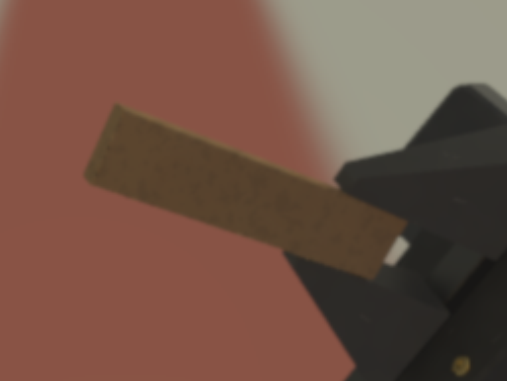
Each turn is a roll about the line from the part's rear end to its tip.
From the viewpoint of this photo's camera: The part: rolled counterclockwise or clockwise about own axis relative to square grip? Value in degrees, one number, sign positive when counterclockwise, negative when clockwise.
10
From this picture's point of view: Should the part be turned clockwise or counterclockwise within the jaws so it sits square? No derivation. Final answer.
Clockwise
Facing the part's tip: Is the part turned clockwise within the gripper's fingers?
No
